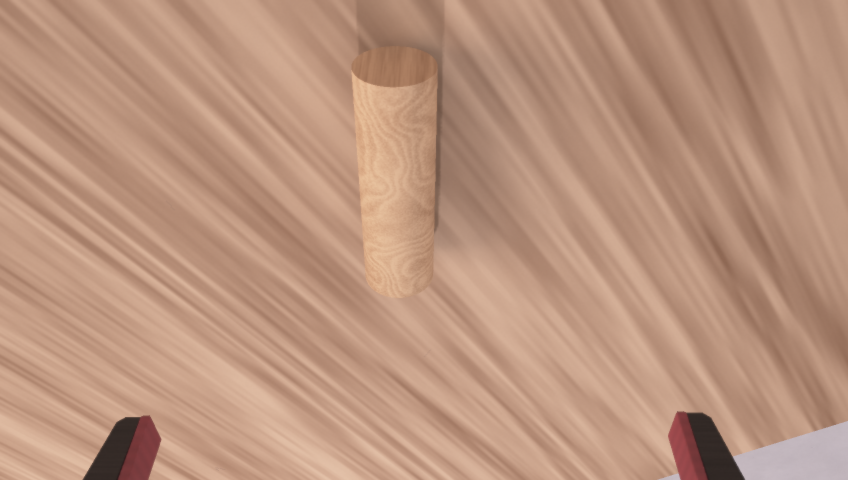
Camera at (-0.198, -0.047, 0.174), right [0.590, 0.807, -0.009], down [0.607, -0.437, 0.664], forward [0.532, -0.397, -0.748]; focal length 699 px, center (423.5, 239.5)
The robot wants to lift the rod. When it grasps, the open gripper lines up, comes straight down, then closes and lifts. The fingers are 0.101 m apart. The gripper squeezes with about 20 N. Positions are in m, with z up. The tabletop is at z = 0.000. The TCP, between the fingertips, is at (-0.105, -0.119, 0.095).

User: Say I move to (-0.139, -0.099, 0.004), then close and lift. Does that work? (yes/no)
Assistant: no

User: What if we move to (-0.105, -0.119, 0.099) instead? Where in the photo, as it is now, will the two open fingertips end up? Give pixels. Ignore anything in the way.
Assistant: (150, 444) and (676, 441)
